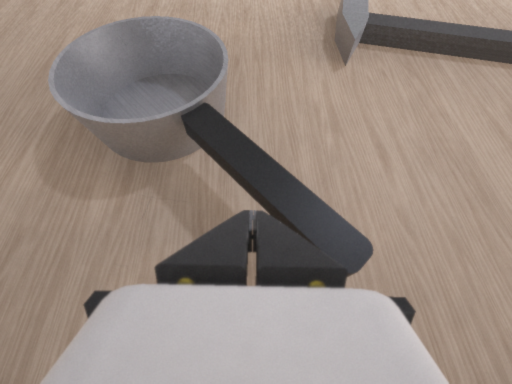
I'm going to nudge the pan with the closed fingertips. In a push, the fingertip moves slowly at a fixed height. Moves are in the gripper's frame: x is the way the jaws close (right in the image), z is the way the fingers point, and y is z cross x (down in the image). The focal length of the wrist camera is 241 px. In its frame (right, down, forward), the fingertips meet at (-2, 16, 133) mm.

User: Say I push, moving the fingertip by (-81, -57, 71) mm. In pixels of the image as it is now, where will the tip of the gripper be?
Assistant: (145, 102)

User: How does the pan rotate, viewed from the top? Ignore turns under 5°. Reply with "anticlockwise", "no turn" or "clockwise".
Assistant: clockwise

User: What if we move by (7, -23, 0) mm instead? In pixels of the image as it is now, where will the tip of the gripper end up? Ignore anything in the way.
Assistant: (268, 182)
